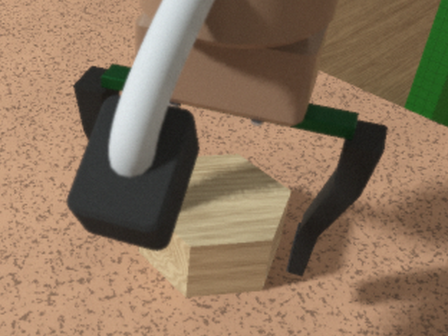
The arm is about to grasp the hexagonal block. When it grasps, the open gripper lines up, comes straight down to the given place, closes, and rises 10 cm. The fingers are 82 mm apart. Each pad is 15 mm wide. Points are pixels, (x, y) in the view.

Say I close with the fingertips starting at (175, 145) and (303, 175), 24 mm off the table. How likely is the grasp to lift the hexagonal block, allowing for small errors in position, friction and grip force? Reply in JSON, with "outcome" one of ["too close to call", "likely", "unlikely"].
{"outcome": "unlikely"}
